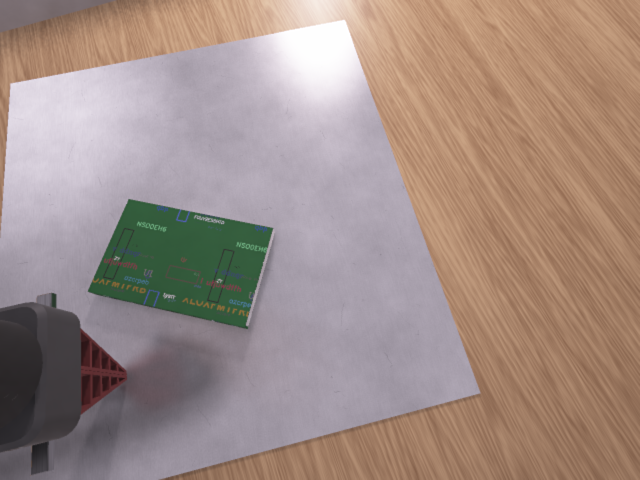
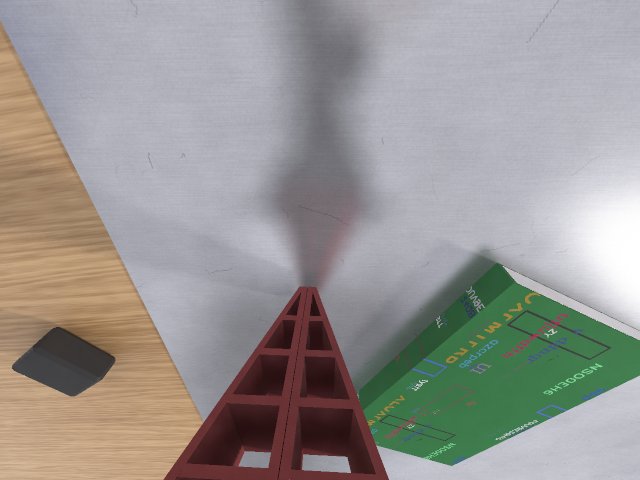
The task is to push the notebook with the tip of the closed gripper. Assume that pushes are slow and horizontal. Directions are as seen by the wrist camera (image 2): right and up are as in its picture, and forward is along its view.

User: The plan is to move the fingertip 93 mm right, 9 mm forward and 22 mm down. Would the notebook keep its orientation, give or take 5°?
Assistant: No.

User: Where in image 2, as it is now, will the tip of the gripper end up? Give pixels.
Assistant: [496, 340]

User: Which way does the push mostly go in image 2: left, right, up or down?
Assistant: right
